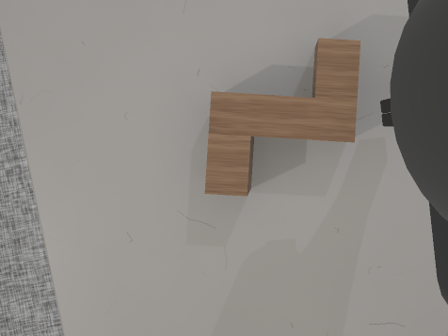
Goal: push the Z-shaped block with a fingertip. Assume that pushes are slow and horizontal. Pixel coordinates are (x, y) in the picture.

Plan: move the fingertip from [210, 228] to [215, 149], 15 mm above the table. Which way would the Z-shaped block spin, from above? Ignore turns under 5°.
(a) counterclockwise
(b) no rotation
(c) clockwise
c

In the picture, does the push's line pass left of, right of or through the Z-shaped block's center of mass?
Left of it

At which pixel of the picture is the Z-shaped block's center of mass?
[283, 117]

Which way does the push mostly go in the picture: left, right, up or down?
up
